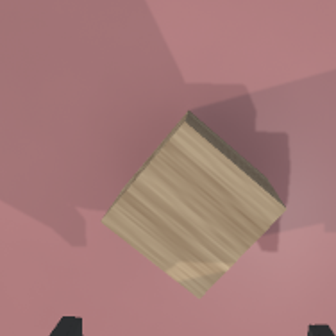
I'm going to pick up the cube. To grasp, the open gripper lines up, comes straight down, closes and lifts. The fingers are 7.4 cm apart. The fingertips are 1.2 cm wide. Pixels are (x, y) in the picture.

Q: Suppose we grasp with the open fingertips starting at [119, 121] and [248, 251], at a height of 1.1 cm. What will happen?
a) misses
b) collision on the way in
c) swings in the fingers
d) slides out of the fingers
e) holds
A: e
